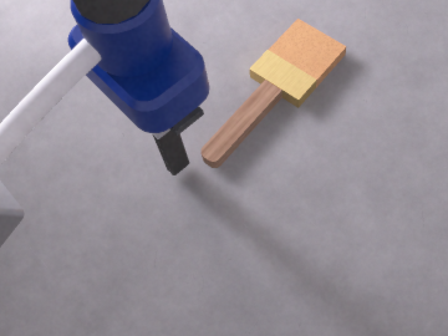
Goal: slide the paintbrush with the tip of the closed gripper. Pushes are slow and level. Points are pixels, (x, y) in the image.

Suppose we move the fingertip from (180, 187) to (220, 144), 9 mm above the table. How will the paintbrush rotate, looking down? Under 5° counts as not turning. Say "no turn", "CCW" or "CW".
no turn
